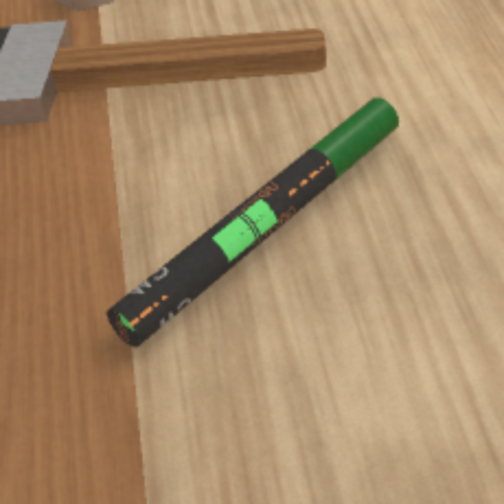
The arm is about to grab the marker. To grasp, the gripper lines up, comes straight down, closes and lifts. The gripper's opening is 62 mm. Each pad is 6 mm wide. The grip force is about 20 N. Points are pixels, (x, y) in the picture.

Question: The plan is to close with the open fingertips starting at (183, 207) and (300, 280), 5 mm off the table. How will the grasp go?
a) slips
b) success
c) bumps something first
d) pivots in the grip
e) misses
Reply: b
